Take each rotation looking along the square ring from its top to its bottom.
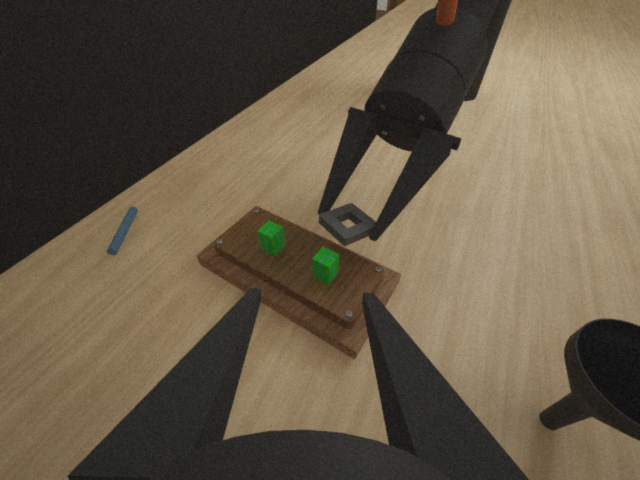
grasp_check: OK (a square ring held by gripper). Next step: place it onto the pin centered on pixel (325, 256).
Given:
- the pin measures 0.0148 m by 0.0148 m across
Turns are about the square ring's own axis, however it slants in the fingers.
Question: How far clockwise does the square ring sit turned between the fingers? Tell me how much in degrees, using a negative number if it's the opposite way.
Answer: 22
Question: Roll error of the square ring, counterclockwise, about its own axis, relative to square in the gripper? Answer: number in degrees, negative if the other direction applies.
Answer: -22
